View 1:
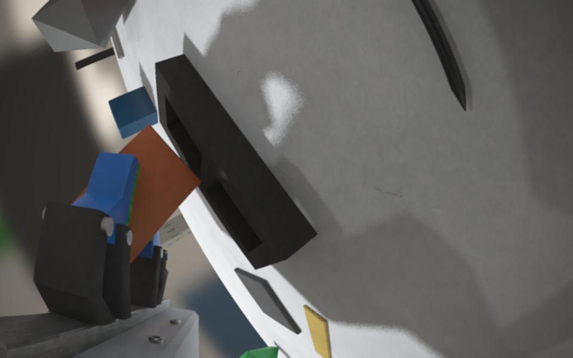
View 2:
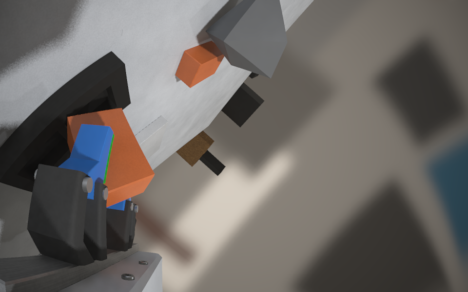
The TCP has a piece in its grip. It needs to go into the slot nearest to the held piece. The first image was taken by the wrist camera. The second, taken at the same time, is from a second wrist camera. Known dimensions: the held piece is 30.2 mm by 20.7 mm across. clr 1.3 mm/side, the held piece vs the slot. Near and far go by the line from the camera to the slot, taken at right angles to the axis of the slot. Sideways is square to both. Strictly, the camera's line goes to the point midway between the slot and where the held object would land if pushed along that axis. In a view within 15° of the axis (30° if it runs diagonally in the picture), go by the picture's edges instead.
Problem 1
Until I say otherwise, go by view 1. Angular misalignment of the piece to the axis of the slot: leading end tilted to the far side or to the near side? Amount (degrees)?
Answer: far side, 3 degrees
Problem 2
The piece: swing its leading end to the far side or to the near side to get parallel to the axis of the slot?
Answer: near side
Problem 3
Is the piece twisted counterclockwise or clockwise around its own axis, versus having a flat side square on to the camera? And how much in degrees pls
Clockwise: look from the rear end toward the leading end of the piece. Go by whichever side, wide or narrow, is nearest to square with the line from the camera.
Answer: clockwise, 2 degrees
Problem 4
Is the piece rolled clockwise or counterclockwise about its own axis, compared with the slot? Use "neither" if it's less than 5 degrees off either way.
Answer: clockwise
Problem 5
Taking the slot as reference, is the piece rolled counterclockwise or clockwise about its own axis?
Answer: clockwise
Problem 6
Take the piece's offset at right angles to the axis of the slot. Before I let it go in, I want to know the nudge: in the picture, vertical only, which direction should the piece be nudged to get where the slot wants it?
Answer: Up
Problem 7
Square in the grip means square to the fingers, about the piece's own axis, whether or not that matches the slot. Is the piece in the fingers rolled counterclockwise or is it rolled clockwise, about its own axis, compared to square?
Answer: clockwise
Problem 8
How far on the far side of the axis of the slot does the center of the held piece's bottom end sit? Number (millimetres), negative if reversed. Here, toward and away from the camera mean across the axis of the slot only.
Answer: 1
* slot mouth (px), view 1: [181, 138]
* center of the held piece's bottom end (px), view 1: [171, 156]
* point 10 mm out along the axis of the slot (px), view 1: [160, 148]
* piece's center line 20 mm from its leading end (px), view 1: [137, 190]
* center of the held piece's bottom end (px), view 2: [93, 124]
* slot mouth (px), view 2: [92, 114]
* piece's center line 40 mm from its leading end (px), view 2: [120, 190]
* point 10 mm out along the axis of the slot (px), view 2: [102, 125]
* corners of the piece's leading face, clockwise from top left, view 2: [68, 116], [119, 108], [113, 130], [68, 140]
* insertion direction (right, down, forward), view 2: [-0.74, -0.67, -0.02]
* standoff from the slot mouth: 7 mm
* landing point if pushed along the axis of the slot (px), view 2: [86, 115]
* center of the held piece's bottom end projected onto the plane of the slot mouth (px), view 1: [185, 149]
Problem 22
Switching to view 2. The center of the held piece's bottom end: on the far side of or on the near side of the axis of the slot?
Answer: near side
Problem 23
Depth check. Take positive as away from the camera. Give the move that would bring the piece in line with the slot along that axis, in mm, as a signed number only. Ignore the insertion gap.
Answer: +3
